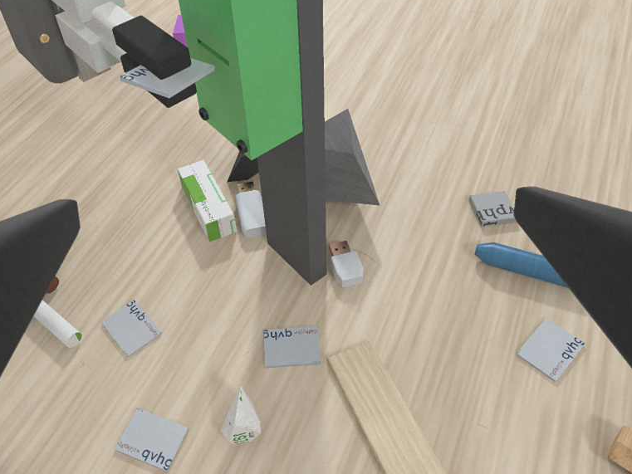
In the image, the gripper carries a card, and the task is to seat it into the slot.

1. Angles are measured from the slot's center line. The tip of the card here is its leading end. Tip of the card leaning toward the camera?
No
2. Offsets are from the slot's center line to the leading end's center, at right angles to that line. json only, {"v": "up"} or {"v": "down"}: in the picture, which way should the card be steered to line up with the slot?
{"v": "down"}
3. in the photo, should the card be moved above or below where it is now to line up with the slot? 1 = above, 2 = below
2
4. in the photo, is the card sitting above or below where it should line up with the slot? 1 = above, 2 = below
1
